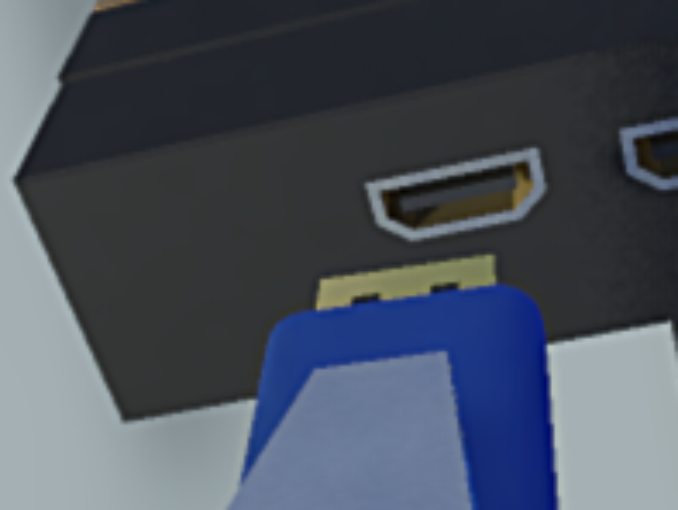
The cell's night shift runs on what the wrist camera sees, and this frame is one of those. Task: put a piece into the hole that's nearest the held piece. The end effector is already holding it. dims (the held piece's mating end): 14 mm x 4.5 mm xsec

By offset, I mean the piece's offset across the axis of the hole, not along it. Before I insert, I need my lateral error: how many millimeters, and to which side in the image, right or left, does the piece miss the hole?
3.8 mm, left
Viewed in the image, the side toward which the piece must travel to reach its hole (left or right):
Right
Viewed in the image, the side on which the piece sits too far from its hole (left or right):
Left
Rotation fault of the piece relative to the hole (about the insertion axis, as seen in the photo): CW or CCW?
CW
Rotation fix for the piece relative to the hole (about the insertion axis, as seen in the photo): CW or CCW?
CCW
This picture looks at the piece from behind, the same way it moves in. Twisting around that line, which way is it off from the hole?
Clockwise.
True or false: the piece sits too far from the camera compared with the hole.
False
